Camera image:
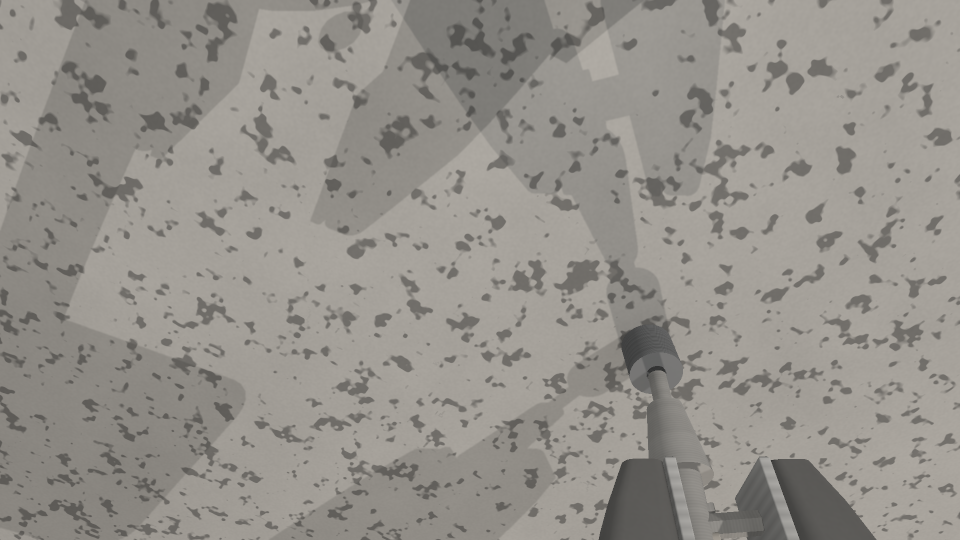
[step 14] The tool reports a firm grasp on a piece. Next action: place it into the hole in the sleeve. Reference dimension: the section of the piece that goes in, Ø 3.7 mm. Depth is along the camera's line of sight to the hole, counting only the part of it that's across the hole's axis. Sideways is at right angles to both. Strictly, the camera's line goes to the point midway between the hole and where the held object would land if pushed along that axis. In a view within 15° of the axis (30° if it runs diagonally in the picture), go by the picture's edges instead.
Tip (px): (656, 375)
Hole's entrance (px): (656, 373)
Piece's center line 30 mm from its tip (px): (690, 516)
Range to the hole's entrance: 13.2 cm

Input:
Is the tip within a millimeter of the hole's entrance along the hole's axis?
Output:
Yes
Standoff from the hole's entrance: 1 mm
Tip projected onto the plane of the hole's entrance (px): (656, 373)
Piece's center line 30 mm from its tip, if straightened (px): (697, 491)

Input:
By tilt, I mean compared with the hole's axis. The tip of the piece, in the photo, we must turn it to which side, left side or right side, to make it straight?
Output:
left

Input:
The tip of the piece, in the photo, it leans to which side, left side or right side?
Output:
right

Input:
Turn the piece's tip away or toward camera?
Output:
away

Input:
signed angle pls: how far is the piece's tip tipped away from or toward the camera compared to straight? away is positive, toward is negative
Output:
-13°
